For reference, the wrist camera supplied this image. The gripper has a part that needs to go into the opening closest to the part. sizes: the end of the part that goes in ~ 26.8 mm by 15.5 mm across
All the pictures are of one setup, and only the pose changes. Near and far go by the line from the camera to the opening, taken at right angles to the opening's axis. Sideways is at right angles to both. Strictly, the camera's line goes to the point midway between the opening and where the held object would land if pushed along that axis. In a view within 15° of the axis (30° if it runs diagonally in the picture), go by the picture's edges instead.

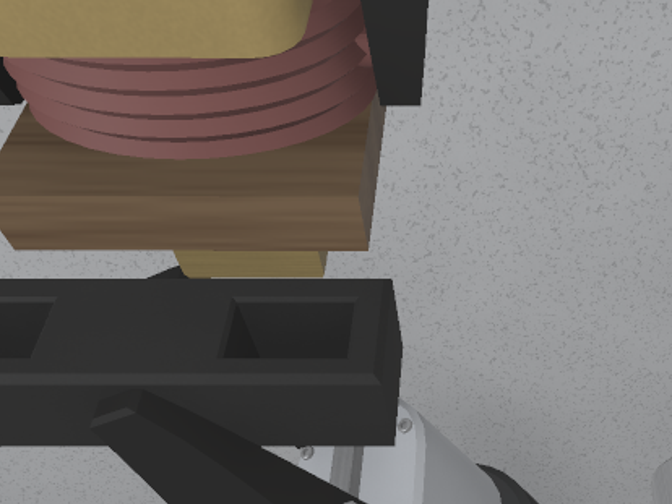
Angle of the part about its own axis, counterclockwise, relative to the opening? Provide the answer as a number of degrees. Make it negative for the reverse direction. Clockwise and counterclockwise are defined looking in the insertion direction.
0
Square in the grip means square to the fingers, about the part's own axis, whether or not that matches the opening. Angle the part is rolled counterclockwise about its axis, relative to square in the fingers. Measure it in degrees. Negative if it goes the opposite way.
0
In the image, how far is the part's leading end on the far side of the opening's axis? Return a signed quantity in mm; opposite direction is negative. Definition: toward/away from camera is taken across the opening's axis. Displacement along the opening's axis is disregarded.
0.0
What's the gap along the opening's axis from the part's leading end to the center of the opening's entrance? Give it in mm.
24.2 mm

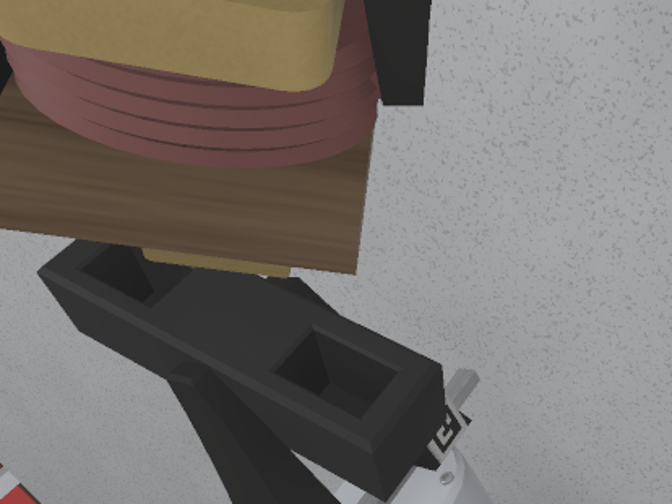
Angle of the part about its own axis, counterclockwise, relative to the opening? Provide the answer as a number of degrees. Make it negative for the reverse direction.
30
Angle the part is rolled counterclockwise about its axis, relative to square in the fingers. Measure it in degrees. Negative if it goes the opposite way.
0
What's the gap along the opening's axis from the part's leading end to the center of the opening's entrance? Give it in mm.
48.7 mm
